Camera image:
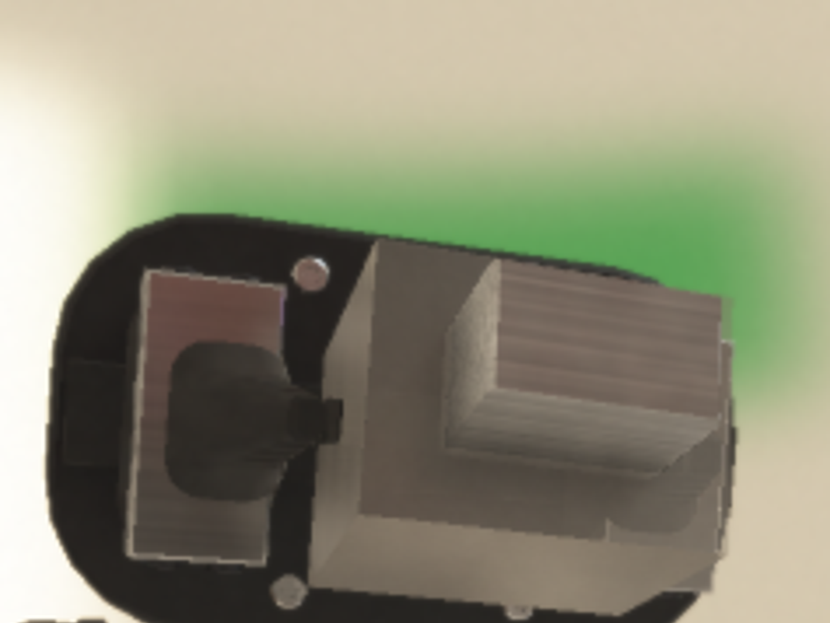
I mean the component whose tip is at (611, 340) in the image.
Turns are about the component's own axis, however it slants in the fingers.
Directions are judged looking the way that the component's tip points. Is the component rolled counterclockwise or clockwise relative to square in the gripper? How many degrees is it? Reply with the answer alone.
2° counterclockwise
